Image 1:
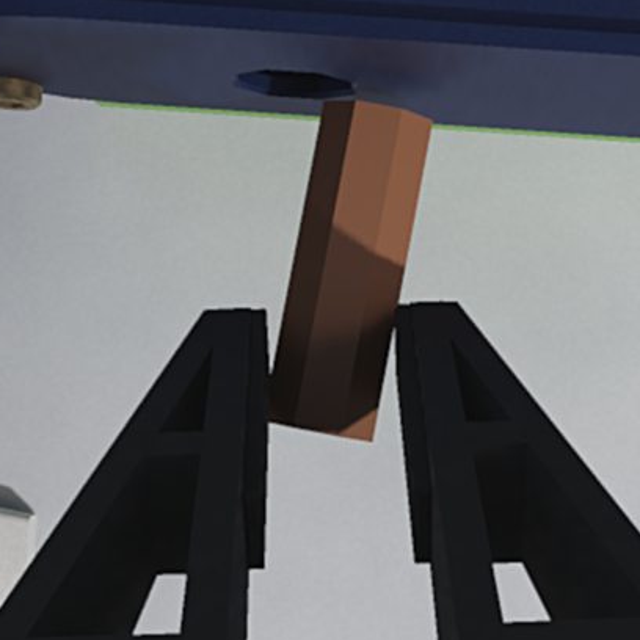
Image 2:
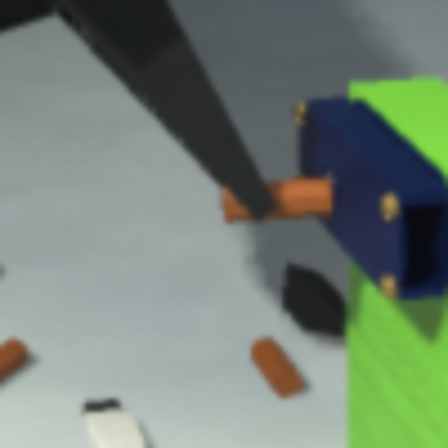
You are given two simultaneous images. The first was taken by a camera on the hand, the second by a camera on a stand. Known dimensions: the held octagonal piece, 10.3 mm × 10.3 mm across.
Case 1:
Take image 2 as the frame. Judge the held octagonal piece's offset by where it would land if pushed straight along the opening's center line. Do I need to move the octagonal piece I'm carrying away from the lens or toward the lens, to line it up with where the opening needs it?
I need to move it away from the lens.

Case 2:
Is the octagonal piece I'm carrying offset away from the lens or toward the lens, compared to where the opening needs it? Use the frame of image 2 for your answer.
It's offset toward the lens.

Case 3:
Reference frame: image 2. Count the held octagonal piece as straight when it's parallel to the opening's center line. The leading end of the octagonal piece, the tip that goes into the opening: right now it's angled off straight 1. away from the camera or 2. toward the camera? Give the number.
2

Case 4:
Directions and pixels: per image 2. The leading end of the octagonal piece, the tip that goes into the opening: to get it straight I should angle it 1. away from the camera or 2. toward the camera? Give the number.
1
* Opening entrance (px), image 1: [294, 85]
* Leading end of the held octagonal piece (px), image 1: [377, 114]
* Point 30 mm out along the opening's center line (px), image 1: [270, 405]
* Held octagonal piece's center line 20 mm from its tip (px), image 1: [338, 323]
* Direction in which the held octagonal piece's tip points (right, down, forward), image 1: [0.19, -0.98, 0.06]
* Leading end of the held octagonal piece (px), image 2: [328, 197]
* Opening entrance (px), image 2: [327, 185]
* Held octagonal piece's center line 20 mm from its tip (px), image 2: [259, 201]
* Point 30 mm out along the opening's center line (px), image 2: [227, 193]
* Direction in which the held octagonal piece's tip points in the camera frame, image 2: [0.99, -0.06, 0.16]
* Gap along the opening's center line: 2.1 mm
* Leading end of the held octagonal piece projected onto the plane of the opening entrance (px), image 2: [335, 196]
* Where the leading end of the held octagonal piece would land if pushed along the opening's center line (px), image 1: [379, 93]
